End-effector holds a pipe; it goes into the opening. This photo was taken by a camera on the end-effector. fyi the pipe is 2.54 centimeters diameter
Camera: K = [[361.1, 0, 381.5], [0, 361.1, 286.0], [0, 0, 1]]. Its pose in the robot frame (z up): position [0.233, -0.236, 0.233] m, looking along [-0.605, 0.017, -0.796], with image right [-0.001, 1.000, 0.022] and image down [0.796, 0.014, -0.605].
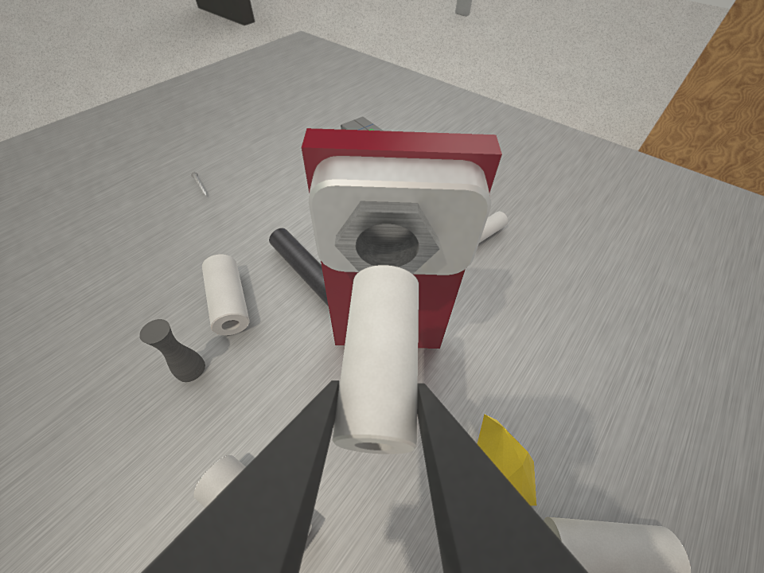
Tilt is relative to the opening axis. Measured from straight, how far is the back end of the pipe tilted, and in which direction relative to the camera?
3°, away from the camera
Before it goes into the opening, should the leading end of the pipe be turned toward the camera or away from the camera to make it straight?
away
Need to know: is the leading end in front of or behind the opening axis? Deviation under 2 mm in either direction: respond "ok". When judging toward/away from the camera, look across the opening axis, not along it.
Behind
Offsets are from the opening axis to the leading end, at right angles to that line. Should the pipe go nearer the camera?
Yes
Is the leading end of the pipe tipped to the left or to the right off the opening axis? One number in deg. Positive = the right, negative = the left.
2
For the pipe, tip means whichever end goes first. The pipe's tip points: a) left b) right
b
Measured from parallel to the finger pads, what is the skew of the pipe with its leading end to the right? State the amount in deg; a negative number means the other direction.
2
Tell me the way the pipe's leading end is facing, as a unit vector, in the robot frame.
[-1.00, 0.06, 0.06]
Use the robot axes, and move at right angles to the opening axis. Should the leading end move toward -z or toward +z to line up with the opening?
+z
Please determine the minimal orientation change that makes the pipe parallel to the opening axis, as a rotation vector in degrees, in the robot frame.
[0, -3, 2]
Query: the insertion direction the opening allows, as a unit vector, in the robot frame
[-1.00, 0.03, 0.00]
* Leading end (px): (385, 285)
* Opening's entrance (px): (387, 247)
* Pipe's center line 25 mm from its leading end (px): (381, 344)
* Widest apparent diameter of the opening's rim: 63 px
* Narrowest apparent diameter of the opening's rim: 44 px
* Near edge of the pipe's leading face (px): (386, 265)
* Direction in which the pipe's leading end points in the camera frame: [0.07, -0.83, 0.56]
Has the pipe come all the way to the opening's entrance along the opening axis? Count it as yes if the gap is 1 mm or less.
No
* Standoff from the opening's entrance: 15.3 mm
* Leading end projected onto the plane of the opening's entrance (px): (386, 255)
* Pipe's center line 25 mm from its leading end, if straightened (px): (384, 342)
